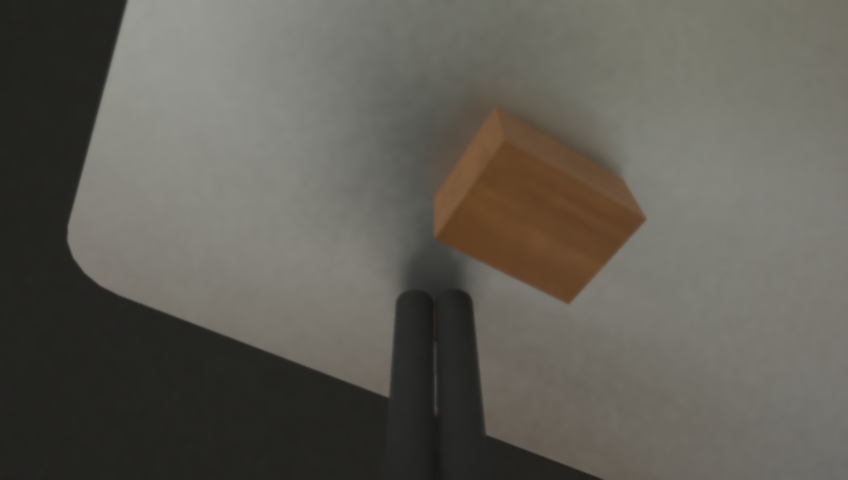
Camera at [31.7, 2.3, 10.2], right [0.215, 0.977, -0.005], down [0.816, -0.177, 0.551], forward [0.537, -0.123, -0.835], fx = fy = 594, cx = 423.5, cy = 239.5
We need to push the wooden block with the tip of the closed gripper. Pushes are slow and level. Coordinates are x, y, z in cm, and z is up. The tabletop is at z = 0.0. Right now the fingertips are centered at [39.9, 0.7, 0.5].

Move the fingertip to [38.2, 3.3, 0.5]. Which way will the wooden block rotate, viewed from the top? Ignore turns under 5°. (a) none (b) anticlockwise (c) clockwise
b

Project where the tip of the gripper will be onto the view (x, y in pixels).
[546, 233]

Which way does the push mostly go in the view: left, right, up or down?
right

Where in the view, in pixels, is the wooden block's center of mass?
[533, 208]

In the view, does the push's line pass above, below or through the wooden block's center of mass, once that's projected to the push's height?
Below it
